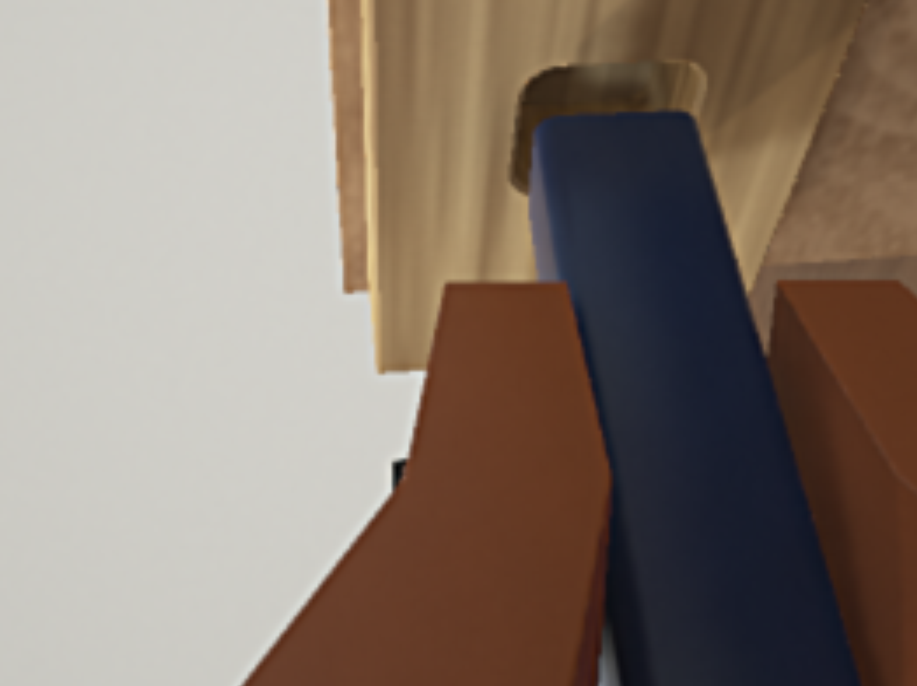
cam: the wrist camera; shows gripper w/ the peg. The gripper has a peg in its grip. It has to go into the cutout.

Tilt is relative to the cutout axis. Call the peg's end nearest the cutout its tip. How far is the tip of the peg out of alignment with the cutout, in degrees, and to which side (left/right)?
3 degrees, right

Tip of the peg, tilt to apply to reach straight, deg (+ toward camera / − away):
2°

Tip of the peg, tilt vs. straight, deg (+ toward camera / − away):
-2°

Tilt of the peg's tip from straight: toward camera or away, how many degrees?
Away, 2°
